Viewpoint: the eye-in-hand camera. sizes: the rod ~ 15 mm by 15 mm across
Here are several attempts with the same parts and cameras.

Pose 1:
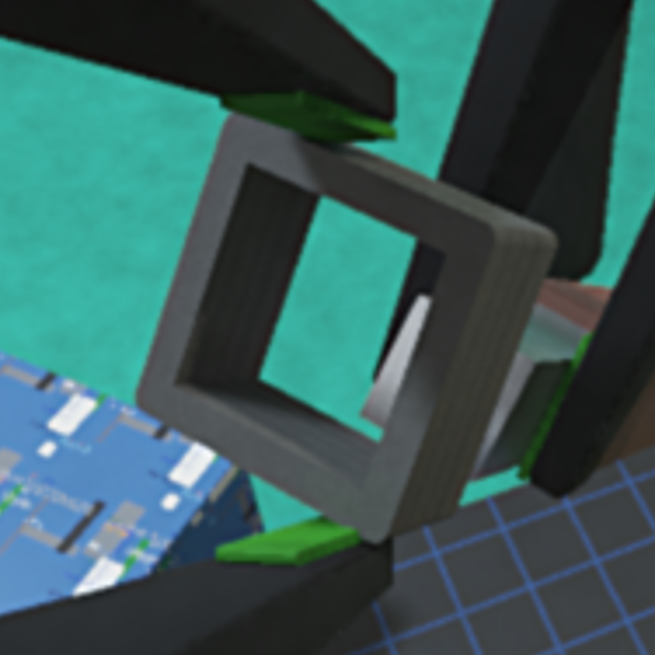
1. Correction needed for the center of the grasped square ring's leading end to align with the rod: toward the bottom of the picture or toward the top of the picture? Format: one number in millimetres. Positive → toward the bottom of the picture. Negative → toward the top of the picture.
8

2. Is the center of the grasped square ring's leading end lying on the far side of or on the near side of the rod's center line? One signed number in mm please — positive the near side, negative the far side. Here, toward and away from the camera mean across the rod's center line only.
-5

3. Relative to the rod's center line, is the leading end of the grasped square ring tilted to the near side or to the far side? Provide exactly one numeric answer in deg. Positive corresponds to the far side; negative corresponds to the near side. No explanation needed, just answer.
-9

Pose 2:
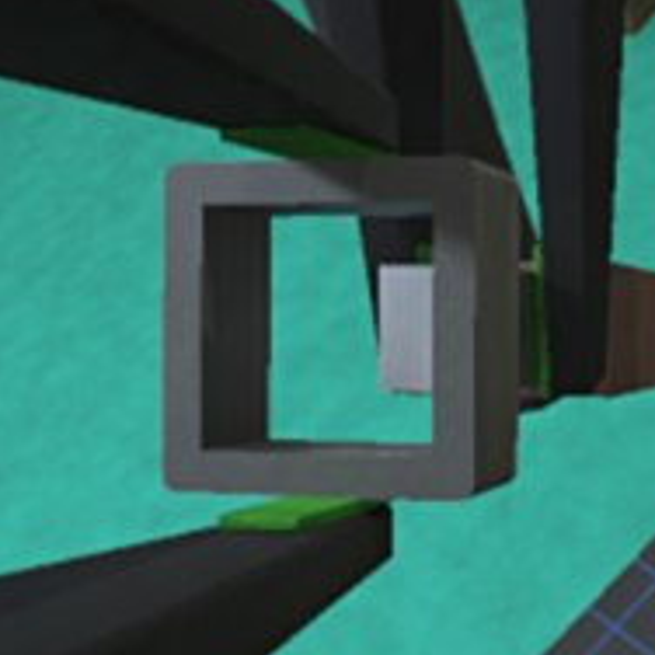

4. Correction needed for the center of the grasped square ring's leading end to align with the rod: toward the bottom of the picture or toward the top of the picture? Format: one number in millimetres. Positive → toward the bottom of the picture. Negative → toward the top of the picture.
0

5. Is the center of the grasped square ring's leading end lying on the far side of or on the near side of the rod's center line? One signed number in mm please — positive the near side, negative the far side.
0

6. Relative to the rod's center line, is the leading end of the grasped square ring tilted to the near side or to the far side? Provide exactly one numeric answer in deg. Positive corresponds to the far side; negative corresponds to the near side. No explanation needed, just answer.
0

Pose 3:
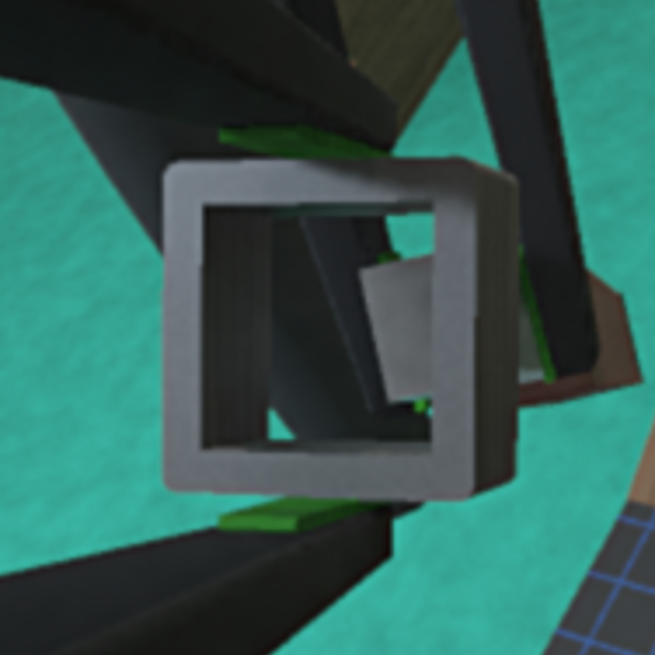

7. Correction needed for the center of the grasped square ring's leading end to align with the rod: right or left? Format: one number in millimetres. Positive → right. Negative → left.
5

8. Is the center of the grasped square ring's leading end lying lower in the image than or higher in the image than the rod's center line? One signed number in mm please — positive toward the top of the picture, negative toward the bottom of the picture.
-1

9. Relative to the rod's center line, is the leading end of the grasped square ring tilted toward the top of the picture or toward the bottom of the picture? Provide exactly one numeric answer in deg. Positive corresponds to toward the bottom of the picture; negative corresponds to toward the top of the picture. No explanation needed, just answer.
-2

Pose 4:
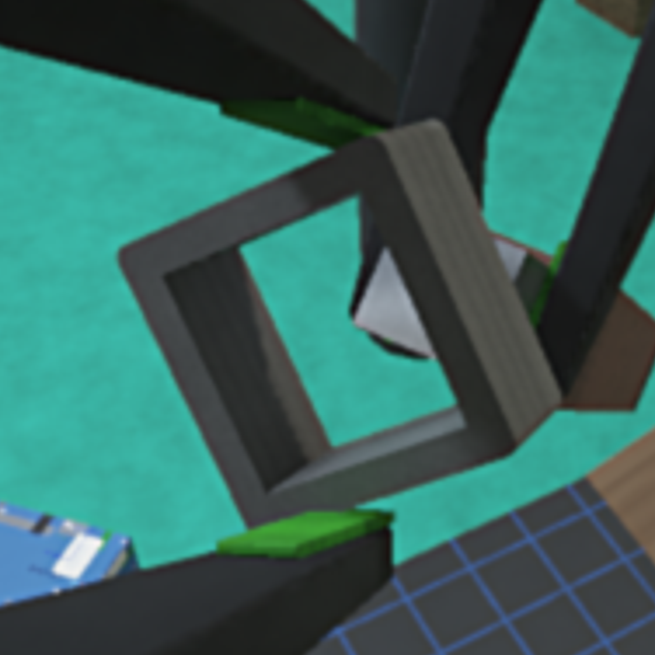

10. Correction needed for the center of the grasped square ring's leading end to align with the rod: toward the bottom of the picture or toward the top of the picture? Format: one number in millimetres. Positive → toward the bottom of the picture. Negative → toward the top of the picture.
-5

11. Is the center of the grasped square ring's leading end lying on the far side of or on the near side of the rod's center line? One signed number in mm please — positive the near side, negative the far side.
-3

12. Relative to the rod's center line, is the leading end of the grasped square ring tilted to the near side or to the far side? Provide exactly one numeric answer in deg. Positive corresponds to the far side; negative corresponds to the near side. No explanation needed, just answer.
-4

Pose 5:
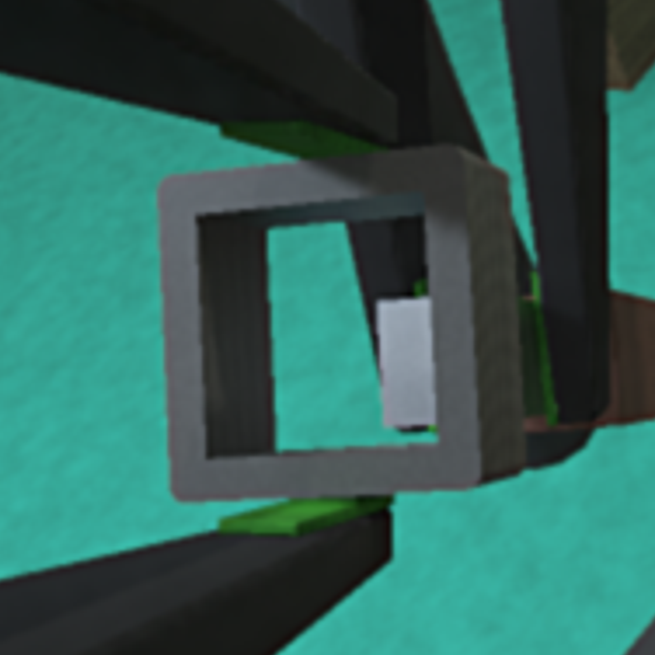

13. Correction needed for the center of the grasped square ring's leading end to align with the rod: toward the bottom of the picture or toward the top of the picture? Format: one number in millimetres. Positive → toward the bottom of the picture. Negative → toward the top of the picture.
3

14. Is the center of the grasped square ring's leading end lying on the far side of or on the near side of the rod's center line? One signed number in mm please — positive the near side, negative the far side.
0

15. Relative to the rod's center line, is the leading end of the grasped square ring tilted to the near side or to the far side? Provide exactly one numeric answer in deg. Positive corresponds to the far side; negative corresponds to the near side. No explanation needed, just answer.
0

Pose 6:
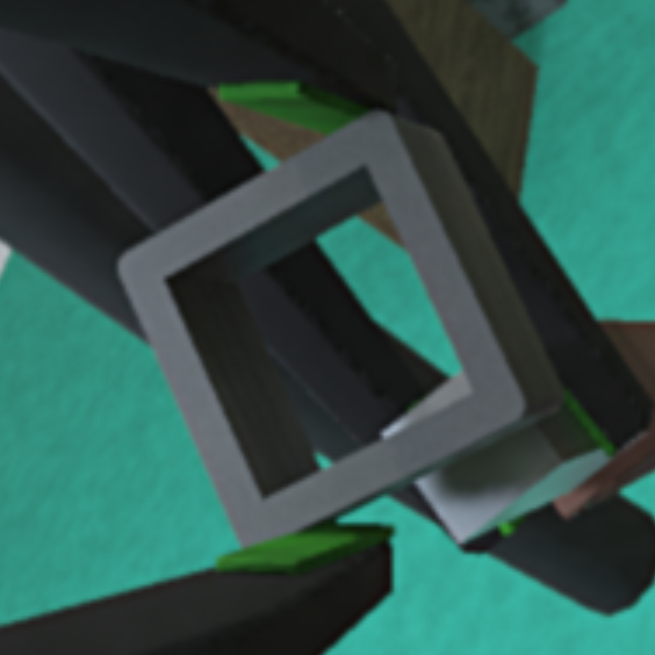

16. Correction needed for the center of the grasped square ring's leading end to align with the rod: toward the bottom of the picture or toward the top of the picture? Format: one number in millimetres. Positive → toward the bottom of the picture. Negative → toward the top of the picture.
14

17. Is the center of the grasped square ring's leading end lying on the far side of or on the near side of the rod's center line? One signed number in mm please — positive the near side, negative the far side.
-6

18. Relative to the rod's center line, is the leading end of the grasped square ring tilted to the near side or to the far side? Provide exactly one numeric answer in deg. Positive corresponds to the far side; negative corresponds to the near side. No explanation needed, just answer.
0
